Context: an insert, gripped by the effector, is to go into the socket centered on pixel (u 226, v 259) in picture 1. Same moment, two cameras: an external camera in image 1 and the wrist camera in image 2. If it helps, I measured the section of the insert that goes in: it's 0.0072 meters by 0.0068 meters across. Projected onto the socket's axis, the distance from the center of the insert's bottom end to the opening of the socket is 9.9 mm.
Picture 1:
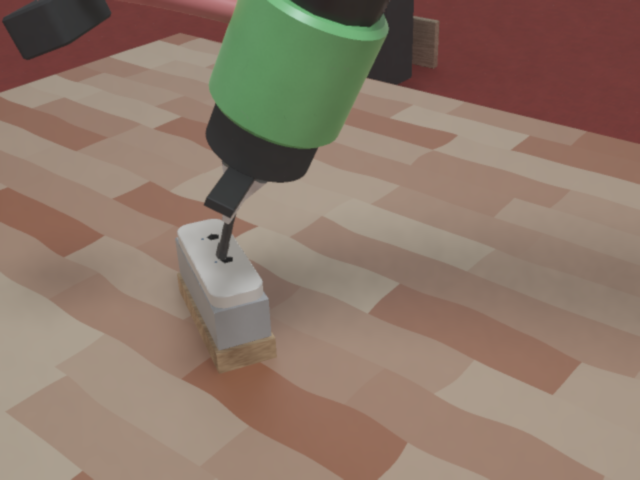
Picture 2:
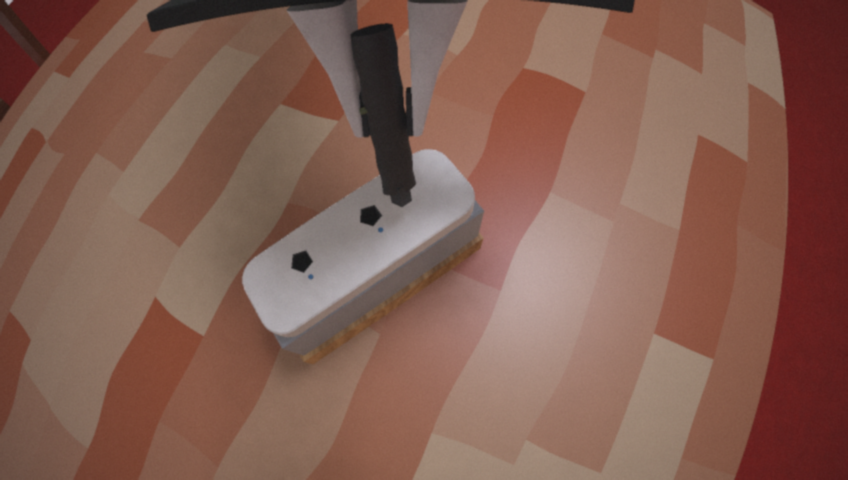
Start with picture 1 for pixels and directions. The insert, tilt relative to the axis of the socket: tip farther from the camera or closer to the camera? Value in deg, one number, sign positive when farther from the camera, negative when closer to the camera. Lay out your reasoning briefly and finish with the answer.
Tip at (221, 257)
20 mm back along its center line: (227, 229)
If it were straight, that would be at (218, 228)
The difference has a component of 0.8 px closer to the camera
At about 0.84 px/mm, that's 0.8 / 0.84 = 1.0 mm
Its top leans asin(1.0 / 20) = 3° that way, so its tip points farther from the camera
So: 3
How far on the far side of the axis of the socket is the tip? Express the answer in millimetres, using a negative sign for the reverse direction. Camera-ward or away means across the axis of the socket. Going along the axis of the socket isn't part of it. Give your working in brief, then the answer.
Picture 1: tip at (221, 257), socket at (226, 259)
Picture 2: tip at (401, 199), socket at (370, 215)
Let g be the gap along the axis, d the offset away from picture 1's camera, and s the offset to the right in picture 1
s ≈ -3.3 mm
In picture 1 it looks 1.9 mm out along the axis: 0.85 g + 0.53 d = 1.9
In picture 2 it looks 12.3 mm across the axis (right is positive): -1.0 d - 0.02 s = 12.3
Solving: g = 9.9 mm, d = -12.2 mm
So: -12.2
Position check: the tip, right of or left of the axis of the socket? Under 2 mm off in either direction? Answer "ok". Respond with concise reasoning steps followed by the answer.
Tip at (221, 257), socket at (226, 259)
Gap along the axis ≈ 9.9 mm
Pushed straight in, it lands at (222, 270)
Its miss has a component of 5.4 px left
Scale that way ≈ 1.62 px/mm
Offset = 5.4 / 1.62 = 3.3 mm
So: left
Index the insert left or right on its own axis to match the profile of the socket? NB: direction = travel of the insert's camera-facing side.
right
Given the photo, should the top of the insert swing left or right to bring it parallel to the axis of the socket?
left
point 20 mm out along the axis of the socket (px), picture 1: (224, 232)
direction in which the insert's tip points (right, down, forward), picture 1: [-0.25, 0.83, 0.51]
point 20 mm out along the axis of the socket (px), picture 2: (361, 191)
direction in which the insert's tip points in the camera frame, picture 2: [0.07, 0.59, 0.81]
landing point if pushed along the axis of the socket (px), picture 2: (403, 211)
